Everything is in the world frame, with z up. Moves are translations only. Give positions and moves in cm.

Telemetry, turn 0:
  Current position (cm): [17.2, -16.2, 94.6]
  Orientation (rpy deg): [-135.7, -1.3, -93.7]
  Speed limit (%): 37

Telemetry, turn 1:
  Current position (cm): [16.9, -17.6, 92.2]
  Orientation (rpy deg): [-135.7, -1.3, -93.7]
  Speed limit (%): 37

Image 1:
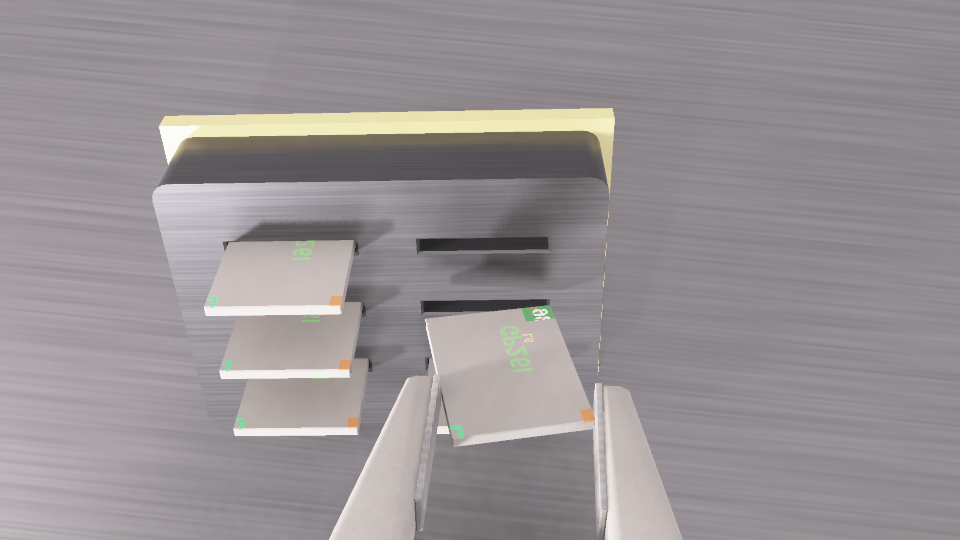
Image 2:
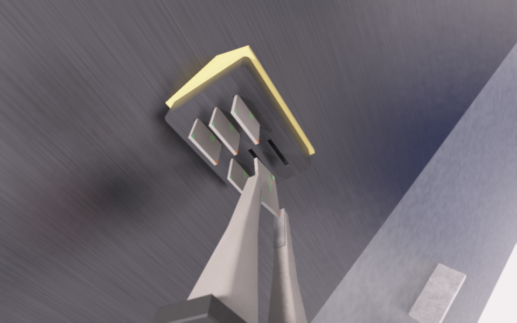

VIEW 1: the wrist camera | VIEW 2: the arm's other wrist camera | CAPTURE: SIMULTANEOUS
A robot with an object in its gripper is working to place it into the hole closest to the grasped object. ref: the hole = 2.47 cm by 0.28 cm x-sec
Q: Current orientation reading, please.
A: [-135.7, -1.3, -93.7]

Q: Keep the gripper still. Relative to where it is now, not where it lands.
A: [0.0, 0.0, 0.0]
